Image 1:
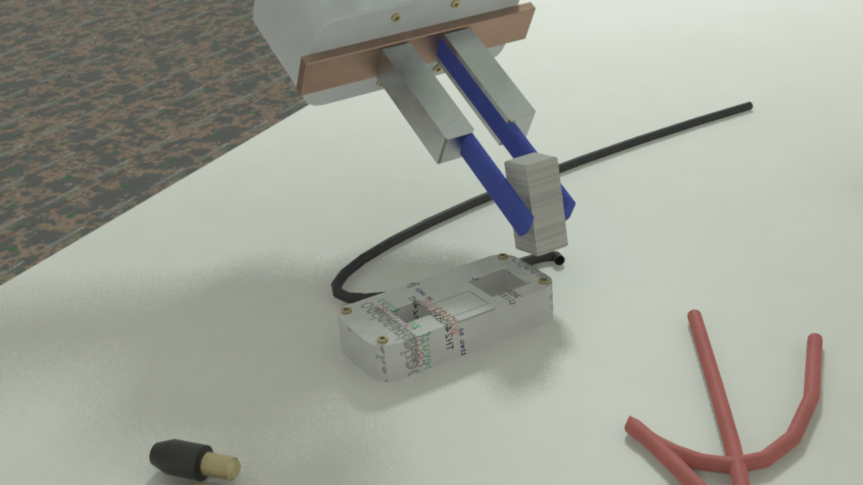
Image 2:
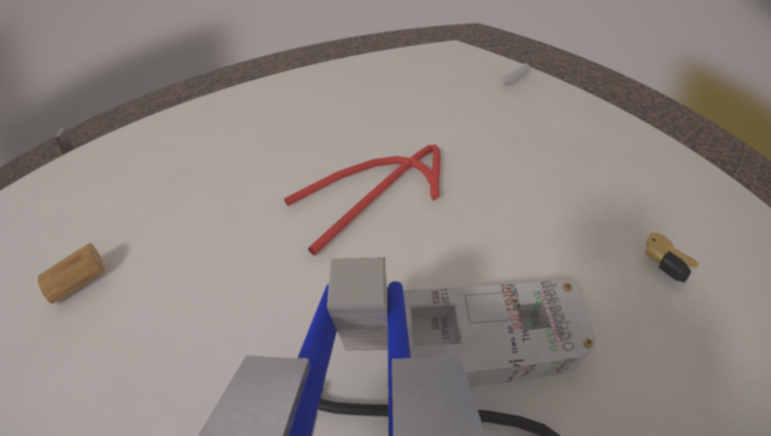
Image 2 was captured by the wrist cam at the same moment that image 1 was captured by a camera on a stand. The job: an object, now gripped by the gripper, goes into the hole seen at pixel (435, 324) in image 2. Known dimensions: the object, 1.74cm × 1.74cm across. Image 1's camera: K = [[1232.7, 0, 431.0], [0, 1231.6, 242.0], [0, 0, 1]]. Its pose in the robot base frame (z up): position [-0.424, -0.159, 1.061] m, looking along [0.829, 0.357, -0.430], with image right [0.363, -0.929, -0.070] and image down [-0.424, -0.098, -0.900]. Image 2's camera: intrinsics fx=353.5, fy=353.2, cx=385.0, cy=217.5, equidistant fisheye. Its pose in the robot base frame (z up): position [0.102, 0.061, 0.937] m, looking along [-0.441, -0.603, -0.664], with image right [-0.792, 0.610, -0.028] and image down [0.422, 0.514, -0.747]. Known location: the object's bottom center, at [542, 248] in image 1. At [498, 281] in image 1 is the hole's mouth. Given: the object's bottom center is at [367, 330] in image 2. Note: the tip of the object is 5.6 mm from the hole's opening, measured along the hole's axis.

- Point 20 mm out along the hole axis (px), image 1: [496, 241]
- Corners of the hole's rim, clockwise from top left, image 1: [467, 279], [503, 267], [529, 282], [492, 295]
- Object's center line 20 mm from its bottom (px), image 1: [536, 206]
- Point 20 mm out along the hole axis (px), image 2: [439, 297]
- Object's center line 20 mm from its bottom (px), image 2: [363, 311]
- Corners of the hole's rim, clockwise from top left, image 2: [411, 306], [454, 304], [461, 342], [413, 345]
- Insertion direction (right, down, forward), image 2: [0.03, 0.75, 0.66]
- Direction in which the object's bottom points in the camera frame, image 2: [0.03, 0.63, 0.78]
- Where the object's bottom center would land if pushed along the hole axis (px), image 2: [368, 337]
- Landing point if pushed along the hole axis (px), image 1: [542, 258]
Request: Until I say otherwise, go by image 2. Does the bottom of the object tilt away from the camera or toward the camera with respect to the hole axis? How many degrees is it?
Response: Away, 9 deg
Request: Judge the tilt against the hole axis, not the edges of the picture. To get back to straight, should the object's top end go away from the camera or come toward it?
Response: Away
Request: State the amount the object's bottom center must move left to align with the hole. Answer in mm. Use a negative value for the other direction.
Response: -28
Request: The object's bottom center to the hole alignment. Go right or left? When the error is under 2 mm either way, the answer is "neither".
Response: Right
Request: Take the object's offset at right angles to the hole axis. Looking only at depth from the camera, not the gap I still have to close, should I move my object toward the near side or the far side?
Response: Toward the far side.
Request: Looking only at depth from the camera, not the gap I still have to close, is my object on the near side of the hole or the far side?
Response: It's on the near side.
